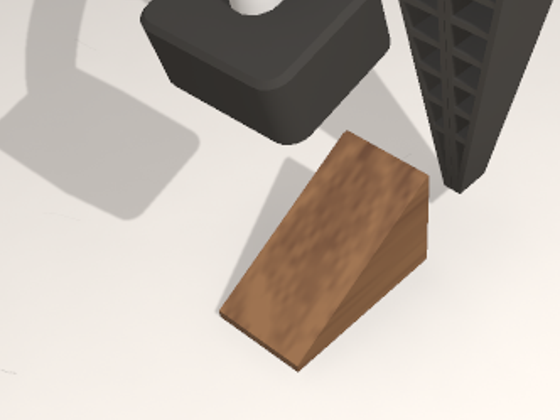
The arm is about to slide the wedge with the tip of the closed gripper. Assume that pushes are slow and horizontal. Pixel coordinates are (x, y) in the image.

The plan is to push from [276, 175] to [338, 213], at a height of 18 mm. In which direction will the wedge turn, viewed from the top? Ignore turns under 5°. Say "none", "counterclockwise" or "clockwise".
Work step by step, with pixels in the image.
In the image, it goes mostly right.
The center of mass is at [342, 244]. Projected to the push's height, it's at [342, 233].
The push's line passes above the center of mass.
Pushing right, above the center of mass, turns it clockwise.
Answer: clockwise
